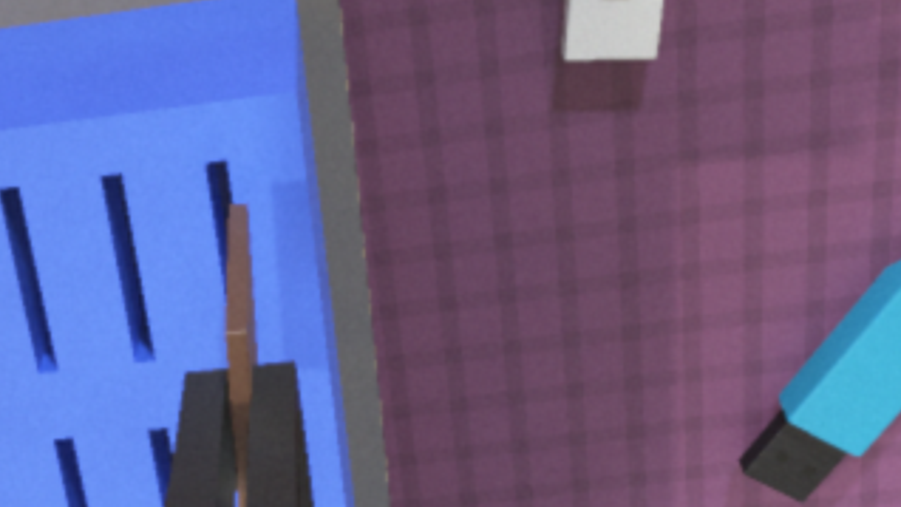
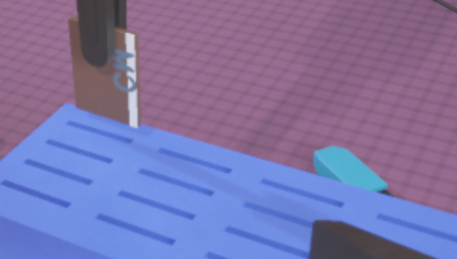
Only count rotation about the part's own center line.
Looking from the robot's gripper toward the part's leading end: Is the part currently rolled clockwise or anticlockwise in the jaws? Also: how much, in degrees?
Clockwise, 4°

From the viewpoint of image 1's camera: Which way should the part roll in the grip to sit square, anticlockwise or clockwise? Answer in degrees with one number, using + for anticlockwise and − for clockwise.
4

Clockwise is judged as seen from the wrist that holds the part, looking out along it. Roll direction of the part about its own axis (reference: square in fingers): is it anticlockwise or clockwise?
Clockwise

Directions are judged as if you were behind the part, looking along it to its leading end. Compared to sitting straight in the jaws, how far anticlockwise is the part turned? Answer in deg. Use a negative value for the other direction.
-4

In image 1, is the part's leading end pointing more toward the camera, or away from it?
Away

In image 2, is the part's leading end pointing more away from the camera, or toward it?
Away
